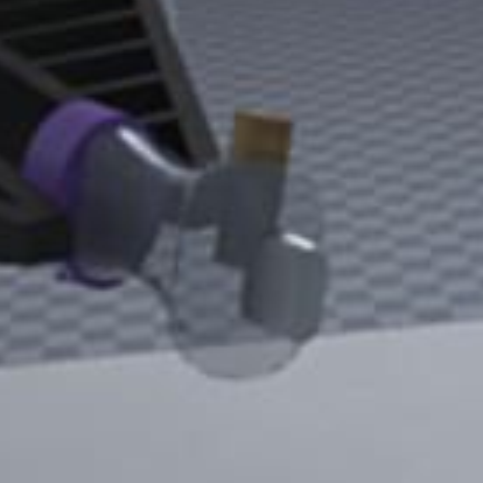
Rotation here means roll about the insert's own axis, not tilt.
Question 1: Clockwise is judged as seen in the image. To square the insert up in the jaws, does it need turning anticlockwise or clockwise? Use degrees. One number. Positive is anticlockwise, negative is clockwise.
+17
